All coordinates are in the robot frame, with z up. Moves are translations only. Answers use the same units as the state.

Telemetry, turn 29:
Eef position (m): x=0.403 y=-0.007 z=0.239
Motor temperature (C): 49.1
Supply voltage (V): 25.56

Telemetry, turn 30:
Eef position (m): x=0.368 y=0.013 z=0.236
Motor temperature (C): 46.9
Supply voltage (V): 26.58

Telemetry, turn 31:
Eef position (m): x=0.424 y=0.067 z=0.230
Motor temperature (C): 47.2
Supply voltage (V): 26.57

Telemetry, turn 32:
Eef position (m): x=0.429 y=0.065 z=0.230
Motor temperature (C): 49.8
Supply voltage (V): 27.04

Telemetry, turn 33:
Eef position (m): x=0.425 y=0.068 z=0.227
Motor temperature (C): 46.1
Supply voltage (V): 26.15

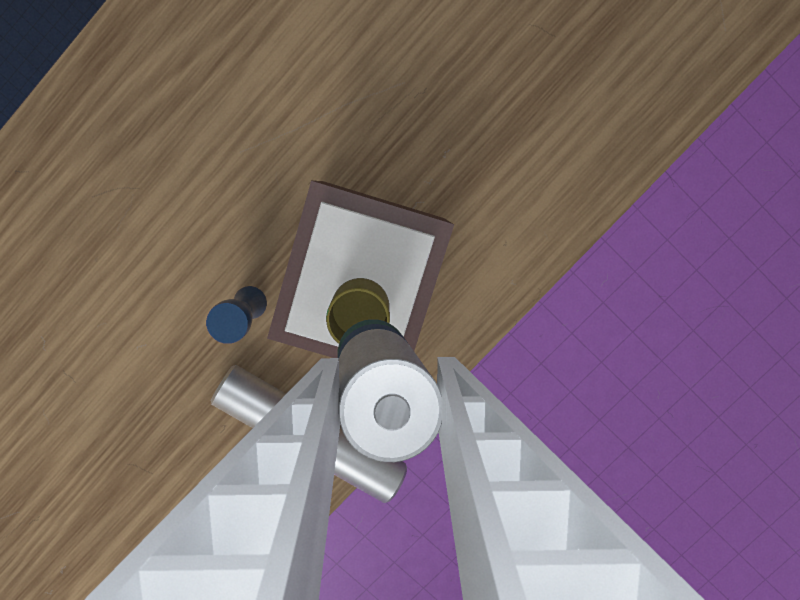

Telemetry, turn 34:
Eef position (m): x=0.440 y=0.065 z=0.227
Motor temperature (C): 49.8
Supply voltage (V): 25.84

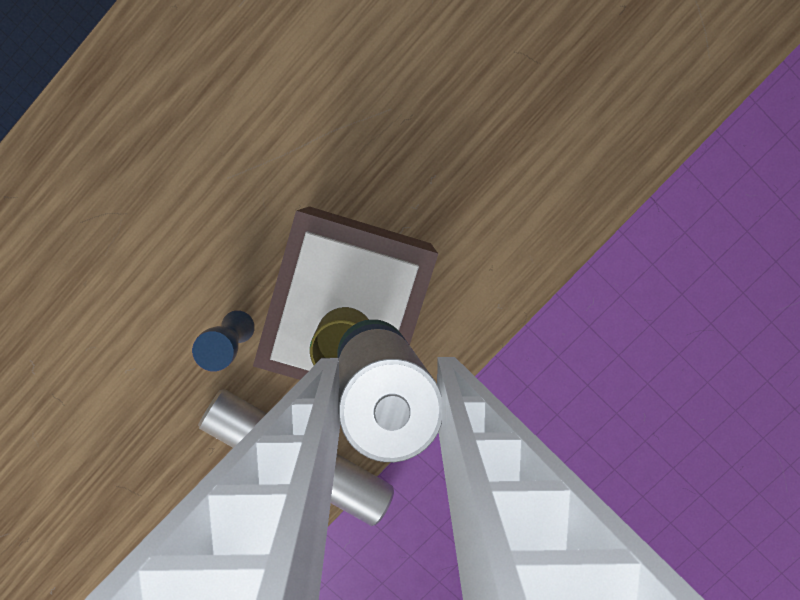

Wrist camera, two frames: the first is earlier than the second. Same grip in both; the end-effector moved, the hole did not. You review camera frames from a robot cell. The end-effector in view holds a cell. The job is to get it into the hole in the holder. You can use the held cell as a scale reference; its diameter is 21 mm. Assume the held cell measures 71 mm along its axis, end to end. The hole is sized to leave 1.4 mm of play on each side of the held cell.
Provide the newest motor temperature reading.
49.8 C
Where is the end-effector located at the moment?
x=0.440 y=0.065 z=0.227
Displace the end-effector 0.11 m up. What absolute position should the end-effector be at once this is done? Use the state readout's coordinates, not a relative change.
x=0.440 y=0.065 z=0.337
